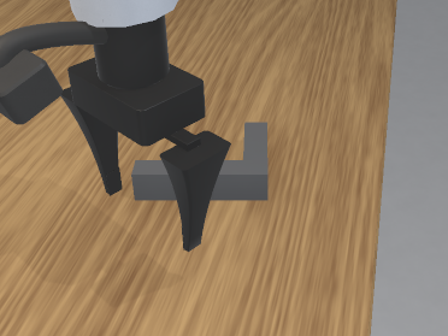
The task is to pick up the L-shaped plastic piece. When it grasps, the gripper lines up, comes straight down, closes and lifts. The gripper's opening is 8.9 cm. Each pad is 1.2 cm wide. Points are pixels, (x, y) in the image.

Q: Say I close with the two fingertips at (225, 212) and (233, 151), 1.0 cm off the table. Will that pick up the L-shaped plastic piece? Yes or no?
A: Yes
